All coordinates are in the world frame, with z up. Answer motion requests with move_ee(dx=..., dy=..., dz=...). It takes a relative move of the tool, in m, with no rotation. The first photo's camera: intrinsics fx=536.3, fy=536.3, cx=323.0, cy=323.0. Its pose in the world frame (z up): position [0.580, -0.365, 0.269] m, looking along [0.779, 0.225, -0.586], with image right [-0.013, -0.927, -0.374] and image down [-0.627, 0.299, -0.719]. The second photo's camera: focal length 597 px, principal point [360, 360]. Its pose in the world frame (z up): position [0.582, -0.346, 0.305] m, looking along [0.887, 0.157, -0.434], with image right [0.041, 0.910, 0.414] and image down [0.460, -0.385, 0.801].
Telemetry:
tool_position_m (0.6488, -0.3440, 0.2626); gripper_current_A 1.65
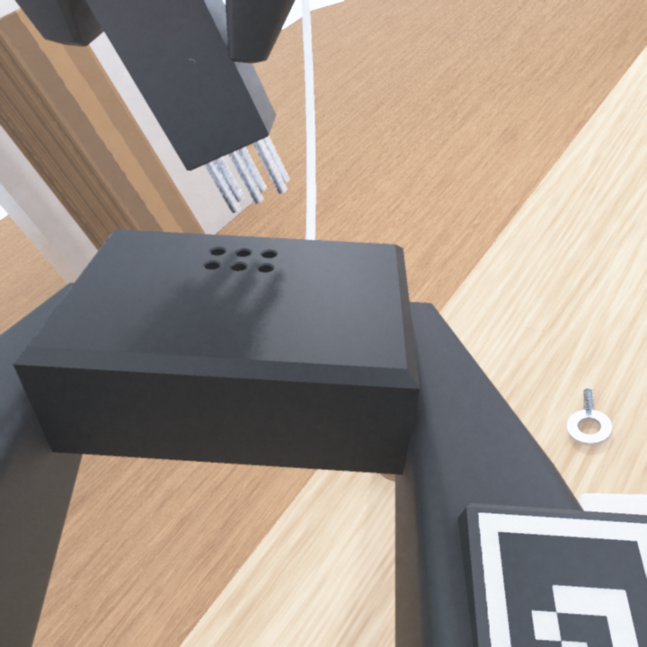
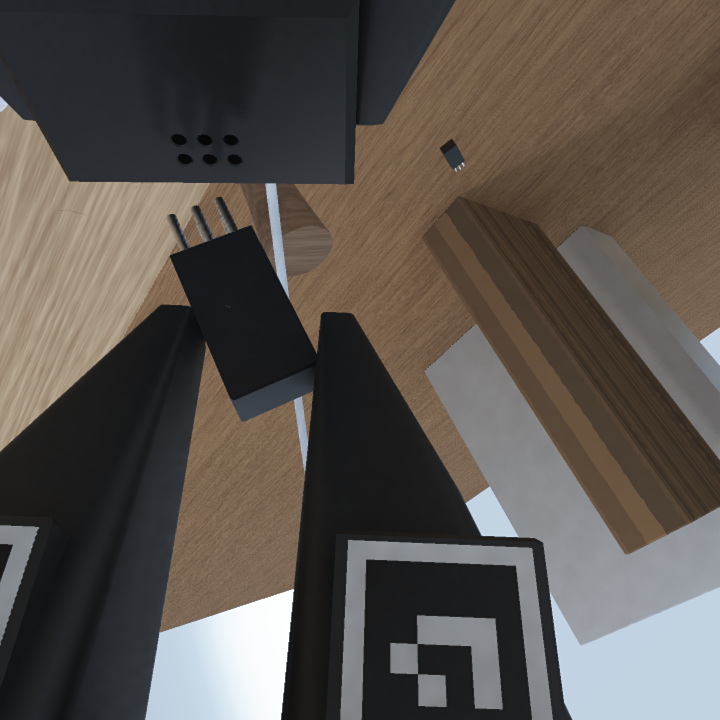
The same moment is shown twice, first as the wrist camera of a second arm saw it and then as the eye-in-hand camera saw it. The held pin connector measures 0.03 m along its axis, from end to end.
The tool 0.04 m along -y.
move_ee(dx=0.0000, dy=-0.0400, dz=0.0000)
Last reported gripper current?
1.65 A
